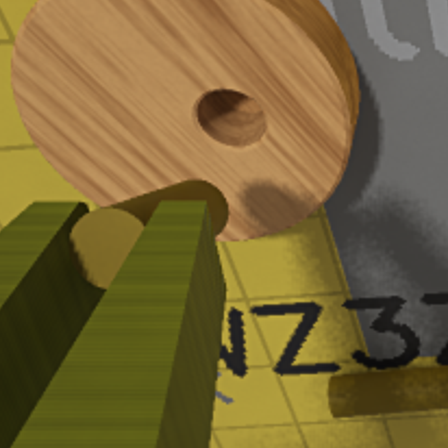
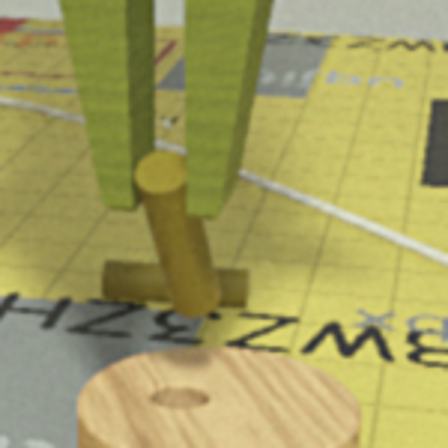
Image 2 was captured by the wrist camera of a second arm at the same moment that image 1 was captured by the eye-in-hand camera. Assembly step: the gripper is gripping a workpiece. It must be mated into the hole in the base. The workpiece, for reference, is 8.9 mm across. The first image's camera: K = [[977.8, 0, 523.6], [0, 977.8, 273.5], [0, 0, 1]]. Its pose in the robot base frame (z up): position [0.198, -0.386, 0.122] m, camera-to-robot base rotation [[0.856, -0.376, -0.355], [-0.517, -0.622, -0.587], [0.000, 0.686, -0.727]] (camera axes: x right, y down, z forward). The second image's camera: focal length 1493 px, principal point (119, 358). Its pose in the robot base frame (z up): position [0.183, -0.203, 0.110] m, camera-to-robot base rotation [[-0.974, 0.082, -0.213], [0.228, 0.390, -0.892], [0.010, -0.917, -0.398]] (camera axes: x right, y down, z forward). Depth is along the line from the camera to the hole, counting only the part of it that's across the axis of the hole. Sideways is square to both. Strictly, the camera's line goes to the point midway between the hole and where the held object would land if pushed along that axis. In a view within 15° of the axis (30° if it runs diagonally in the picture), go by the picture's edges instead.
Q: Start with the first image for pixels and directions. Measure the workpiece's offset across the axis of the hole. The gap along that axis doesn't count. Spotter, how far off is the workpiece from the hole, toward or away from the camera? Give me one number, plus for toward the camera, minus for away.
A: -3 mm
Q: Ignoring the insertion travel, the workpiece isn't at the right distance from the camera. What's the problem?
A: It's too far from the camera.
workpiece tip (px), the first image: (196, 210)
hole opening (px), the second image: (180, 395)
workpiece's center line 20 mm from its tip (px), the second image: (176, 223)
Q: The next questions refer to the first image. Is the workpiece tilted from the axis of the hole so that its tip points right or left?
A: right
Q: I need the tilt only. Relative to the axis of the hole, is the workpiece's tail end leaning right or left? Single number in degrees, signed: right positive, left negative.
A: -12.0
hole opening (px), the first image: (230, 121)
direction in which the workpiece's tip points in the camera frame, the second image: [0.20, 0.58, 0.79]
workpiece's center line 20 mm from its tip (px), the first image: (149, 231)
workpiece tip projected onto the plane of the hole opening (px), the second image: (192, 390)
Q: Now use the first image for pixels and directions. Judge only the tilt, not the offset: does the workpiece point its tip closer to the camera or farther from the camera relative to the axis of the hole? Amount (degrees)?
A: 30.4° farther
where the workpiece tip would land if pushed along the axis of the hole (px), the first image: (225, 136)
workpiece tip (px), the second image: (195, 297)
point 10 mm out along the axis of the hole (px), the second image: (181, 343)
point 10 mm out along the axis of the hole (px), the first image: (215, 160)
